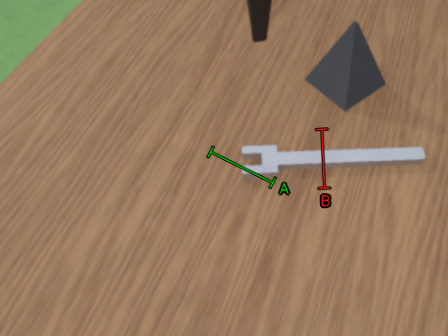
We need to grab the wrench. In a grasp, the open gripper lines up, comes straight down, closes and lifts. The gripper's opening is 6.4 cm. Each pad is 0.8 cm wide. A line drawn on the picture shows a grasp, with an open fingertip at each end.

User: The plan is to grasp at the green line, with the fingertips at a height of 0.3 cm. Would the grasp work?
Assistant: No.
